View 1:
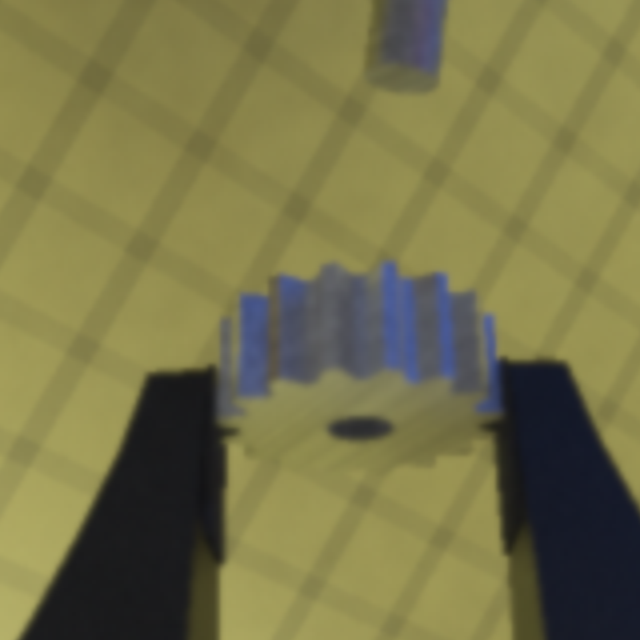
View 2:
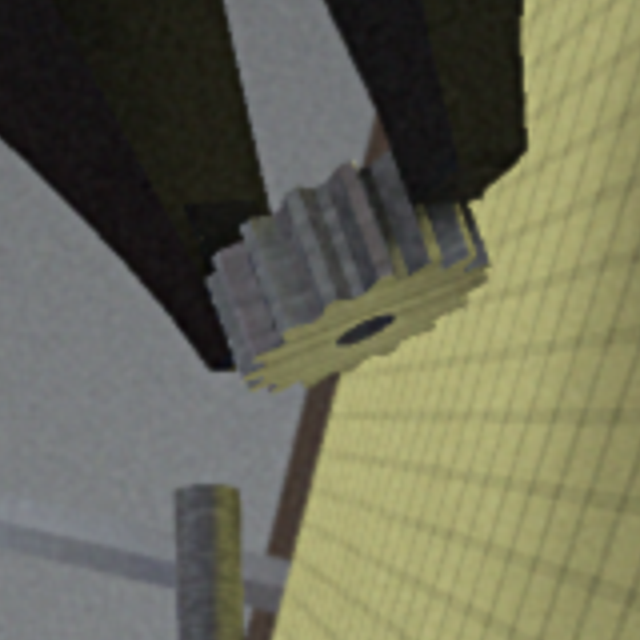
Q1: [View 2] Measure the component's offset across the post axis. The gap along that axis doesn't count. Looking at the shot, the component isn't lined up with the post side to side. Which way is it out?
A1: Right
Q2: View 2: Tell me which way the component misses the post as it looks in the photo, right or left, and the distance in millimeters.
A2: Right, 16.1 millimeters
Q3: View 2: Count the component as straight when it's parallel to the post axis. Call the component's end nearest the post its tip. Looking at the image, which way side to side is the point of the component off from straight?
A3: Right
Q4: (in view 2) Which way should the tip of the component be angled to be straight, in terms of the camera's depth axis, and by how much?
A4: Toward the camera, 5°
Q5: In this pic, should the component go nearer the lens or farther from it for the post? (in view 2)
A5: Nearer
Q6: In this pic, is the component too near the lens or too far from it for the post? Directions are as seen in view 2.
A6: Too far
